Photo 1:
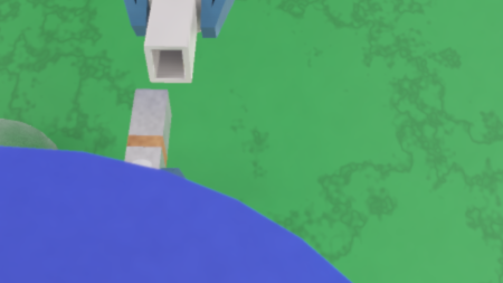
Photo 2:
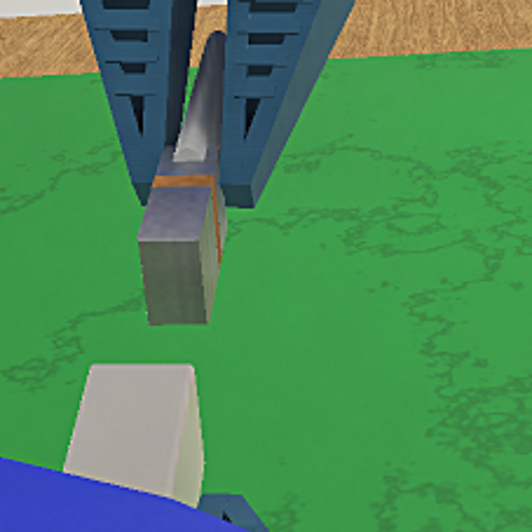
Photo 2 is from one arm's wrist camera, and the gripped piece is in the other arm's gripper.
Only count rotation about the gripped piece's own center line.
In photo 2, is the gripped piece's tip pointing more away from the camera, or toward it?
toward

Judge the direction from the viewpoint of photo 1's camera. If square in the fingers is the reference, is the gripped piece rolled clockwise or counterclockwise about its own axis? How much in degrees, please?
3° clockwise

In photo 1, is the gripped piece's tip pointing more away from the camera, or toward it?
away

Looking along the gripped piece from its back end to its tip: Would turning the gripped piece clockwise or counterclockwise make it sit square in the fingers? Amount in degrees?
3° counterclockwise
